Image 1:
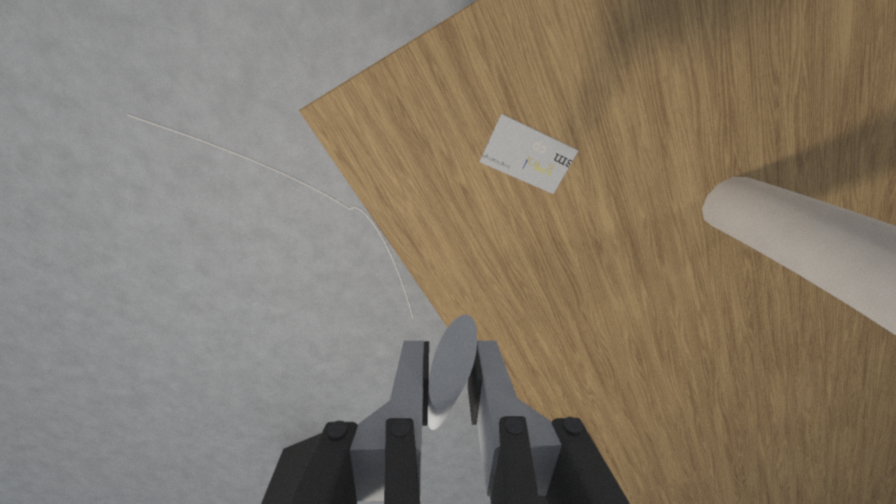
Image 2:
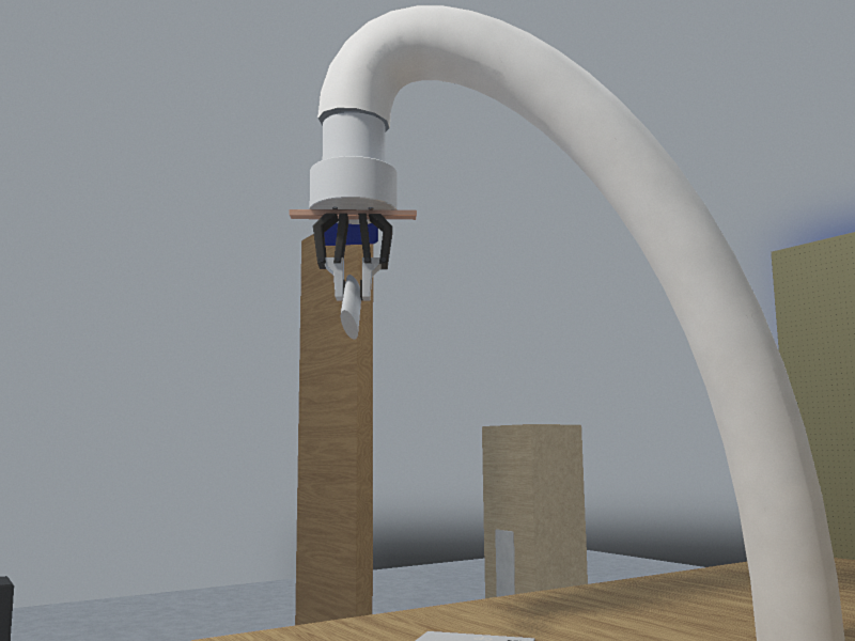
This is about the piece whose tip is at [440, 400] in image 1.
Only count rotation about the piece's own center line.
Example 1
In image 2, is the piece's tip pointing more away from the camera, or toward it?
toward
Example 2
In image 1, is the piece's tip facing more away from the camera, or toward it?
away
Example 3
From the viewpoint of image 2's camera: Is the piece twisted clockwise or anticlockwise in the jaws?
anticlockwise
